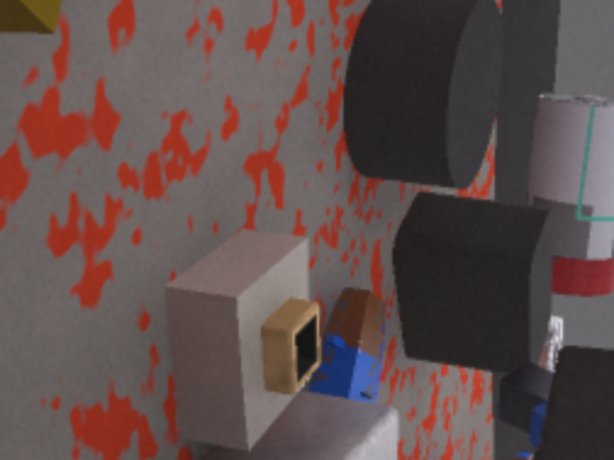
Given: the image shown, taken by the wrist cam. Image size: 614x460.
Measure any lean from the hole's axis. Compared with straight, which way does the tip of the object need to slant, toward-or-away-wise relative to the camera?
Toward the camera
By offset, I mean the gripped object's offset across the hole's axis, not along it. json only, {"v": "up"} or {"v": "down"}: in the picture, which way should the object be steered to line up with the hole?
{"v": "up"}
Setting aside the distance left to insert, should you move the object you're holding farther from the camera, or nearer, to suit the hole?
Nearer
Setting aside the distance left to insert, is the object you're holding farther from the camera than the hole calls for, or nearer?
Farther
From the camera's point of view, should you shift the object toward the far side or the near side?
The near side
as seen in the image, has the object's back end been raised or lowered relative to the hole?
it's been lowered.
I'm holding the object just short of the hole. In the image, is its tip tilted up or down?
Up
